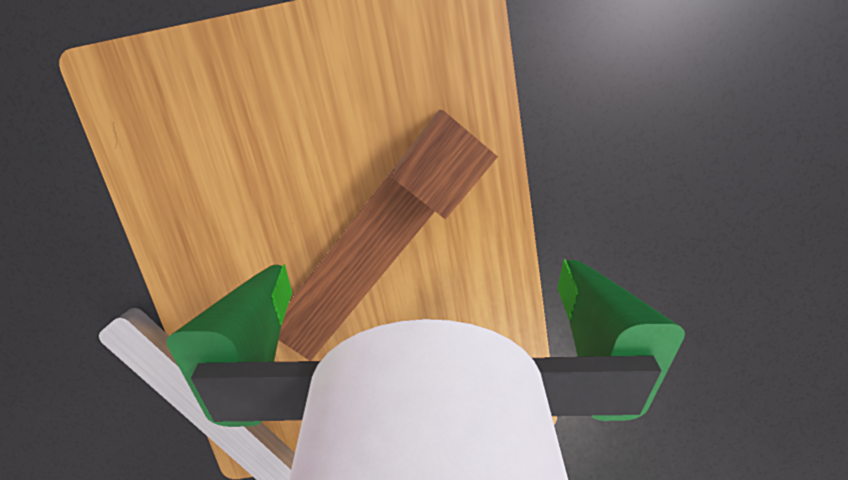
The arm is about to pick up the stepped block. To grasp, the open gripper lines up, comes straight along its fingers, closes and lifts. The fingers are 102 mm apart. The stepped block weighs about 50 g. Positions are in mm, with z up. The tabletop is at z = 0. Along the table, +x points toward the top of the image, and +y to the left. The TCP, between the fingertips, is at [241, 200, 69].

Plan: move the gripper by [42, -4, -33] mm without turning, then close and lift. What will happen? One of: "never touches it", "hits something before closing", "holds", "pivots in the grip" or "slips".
holds
